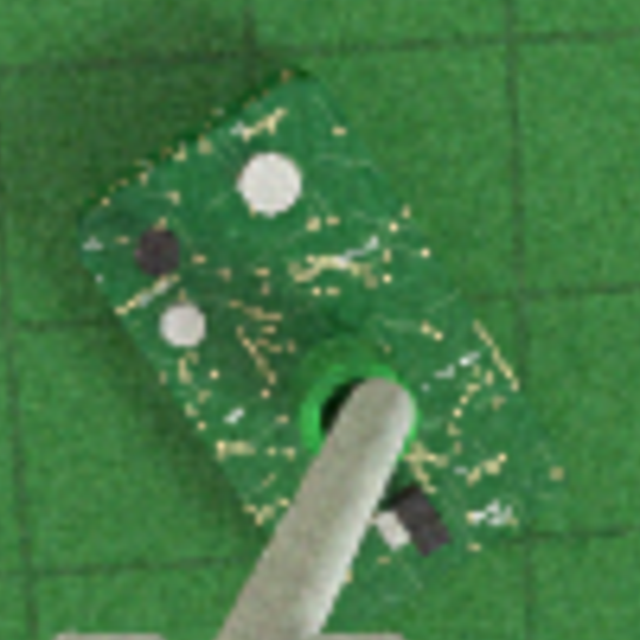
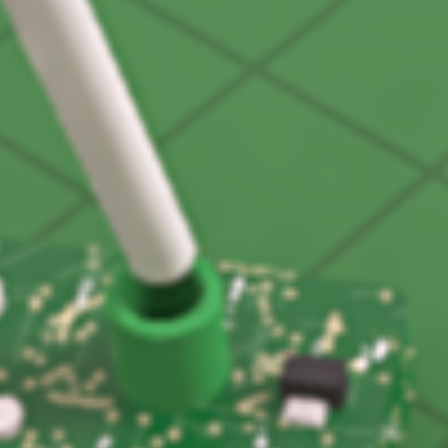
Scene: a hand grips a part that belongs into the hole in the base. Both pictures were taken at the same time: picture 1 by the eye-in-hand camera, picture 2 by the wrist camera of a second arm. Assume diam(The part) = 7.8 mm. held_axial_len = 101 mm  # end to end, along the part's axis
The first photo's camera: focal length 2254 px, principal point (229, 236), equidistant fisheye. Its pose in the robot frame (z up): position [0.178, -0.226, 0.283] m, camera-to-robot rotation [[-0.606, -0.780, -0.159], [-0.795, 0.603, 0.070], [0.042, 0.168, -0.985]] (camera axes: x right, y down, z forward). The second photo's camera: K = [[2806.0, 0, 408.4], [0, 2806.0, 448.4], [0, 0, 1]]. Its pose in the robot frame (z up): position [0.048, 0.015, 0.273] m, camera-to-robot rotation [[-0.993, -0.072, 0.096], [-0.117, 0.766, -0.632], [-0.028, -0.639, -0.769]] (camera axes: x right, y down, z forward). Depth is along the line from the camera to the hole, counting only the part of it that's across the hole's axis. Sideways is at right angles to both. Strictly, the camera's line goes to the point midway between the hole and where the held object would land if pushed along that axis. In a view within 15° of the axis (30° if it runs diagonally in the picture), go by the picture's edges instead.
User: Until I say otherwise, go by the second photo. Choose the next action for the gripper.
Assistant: Tilt the part's back end 9.7 degrees right and 10.3 degrees away from the camera, pivoting on its tip. Move the part 0.6 mm left and 2.8 mm towards the camera. Then slide it straight in.
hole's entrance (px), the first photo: (358, 419)
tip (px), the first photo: (380, 411)
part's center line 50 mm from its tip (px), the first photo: (307, 558)
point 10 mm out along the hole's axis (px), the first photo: (367, 441)
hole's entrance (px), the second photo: (162, 291)
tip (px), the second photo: (162, 254)
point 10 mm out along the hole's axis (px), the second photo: (154, 232)
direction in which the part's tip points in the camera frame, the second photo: [0.17, 0.46, 0.87]
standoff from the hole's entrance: 3.4 mm
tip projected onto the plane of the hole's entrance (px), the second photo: (164, 274)
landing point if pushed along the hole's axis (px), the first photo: (377, 404)
